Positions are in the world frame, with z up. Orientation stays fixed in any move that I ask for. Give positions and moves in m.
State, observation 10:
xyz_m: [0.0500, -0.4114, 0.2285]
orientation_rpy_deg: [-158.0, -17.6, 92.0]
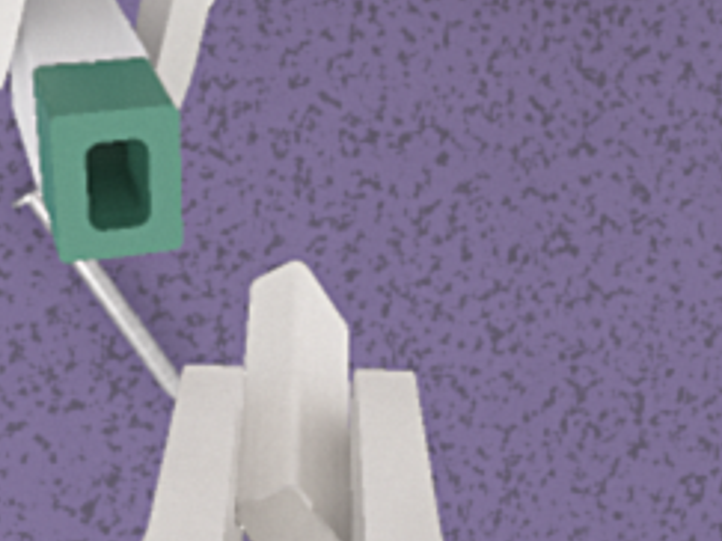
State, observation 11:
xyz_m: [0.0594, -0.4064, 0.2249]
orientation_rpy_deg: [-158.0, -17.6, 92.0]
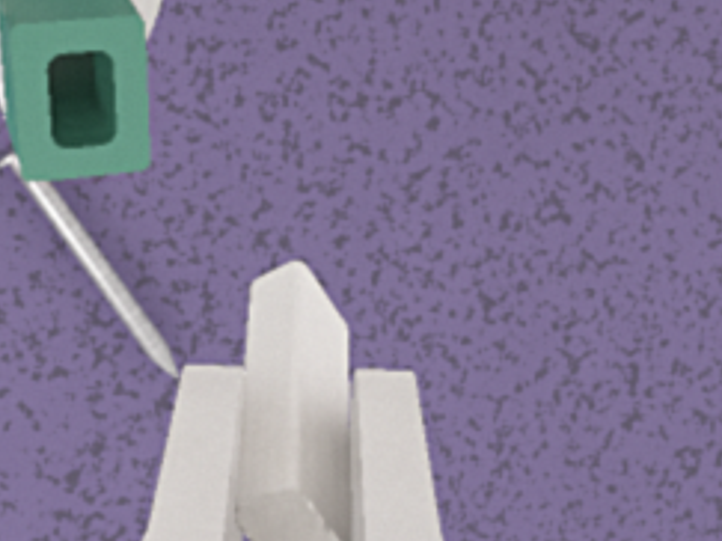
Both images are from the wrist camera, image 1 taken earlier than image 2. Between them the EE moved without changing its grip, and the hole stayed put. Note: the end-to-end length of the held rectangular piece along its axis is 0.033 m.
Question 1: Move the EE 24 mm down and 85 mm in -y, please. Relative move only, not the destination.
[0.0000, -0.0850, -0.0240]
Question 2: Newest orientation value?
[-158.0, -17.6, 92.0]
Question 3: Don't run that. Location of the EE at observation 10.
[0.0500, -0.4114, 0.2285]
